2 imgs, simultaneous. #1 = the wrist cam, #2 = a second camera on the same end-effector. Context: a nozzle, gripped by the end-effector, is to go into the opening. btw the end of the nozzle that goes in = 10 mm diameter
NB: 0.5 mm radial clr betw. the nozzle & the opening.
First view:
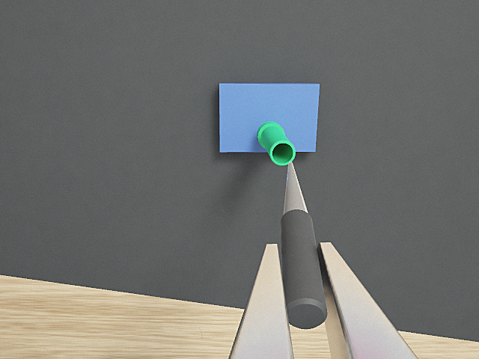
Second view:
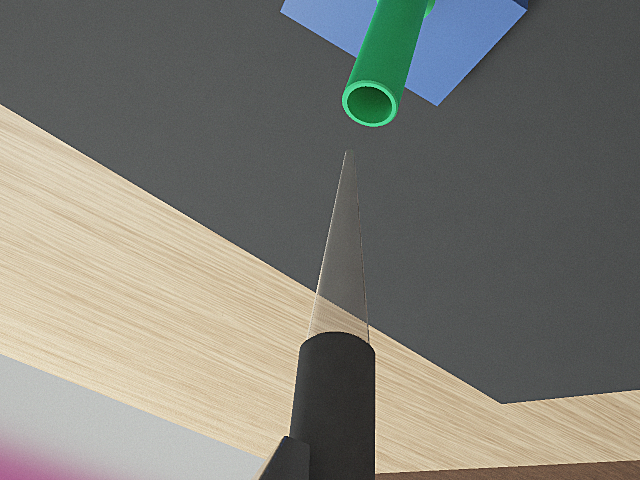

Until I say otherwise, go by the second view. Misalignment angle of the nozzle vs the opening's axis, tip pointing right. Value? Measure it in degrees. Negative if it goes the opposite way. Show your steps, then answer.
Tip at [349, 152]
50 mm back along its center line: [337, 354]
If it were straight, that would be at [278, 364]
The difference has a component of 50.4 px right
At about 6.29 px/mm, that's 50.4 / 6.29 = 8.0 mm
Its rear end leans asin(8.0 / 50) = 9° that way, so its tip points left
Final answer: -9

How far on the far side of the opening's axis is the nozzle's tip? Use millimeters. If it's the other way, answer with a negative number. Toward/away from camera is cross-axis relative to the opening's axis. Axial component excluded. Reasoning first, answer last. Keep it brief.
The second view: tip at [349, 152], opening at [369, 105]
The first view: tip at [290, 163], opening at [282, 153]
Let g be the gap along the axis, d the offset away from the second view's camera, and s the offset to the right in the second view
s ≈ -0.8 mm
In the second view it looks 10.8 mm out along the axis: 0.66 g + 0.76 d = 10.8
In the first view it looks 6.0 mm out along the axis: 0.26 g - 0.91 d - 0.33 s = 6.0
Solving: g = 17.8 mm, d = -1.2 mm
Final answer: -1.2

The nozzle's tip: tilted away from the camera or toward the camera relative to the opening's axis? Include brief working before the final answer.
If it were straight, the nozzle would be seen about 46° from end-on
It's seen about 37° from end-on
Its rear end leans 46 - 37 = 9° toward the camera, so its tip points away from the camera
Final answer: away

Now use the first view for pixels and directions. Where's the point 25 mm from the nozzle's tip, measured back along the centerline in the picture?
[292, 188]

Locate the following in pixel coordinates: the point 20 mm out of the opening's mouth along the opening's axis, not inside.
[288, 162]

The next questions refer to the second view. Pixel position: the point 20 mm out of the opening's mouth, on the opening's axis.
[349, 164]

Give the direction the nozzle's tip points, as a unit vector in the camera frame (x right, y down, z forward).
[0.08, -0.73, 0.68]

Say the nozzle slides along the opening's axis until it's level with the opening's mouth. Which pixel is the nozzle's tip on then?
[367, 100]

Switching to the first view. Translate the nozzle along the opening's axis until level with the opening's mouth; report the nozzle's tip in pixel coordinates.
[284, 155]
